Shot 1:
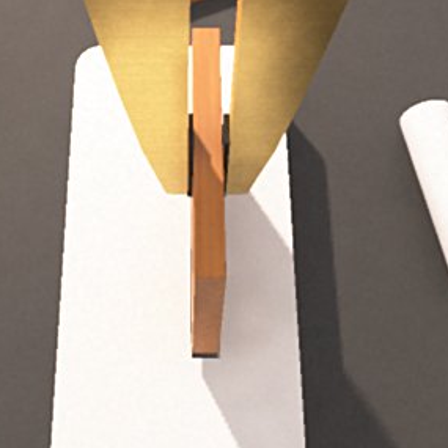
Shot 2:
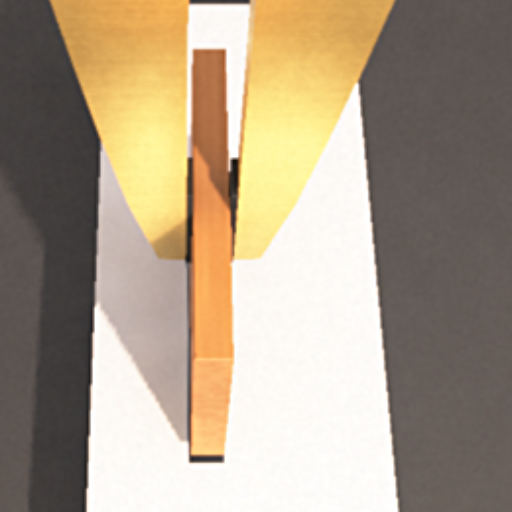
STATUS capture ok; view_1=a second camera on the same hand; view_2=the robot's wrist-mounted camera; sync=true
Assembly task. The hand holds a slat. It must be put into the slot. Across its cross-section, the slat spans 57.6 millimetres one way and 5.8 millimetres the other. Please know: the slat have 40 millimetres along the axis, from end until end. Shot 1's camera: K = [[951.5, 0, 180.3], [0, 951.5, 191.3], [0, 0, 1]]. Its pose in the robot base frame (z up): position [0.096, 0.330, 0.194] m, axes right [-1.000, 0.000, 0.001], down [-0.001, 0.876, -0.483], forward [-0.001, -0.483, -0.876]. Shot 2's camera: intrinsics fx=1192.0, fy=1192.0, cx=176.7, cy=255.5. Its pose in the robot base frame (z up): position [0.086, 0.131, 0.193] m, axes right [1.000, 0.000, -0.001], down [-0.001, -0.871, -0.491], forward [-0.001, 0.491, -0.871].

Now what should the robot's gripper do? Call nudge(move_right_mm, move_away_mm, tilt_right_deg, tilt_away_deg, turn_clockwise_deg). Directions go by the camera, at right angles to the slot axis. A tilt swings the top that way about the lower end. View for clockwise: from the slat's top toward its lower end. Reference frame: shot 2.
nudge(-0.2, -0.2, 0, 0, 0)
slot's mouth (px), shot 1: (204, 240)
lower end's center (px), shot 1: (203, 235)
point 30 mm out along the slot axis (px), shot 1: (207, 177)
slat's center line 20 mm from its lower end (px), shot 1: (205, 193)
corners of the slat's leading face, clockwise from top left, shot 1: (190, 131), (214, 131), (218, 352), (191, 352)
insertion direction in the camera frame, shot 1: [0.00, 0.48, 0.88]
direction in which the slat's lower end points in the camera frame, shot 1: [0.00, 0.49, 0.87]
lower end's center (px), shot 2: (206, 307)
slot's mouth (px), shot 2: (204, 315)
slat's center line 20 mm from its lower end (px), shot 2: (208, 255)
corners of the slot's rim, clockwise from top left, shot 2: (187, 185), (218, 185), (224, 462), (188, 462)
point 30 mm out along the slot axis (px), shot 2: (208, 235)
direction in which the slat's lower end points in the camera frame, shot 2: [0.00, 0.49, 0.87]
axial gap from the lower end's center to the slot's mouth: 3 mm
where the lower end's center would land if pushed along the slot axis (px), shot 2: (205, 314)
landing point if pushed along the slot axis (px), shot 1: (203, 240)
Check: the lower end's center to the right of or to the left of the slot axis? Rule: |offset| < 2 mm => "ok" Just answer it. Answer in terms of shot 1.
ok
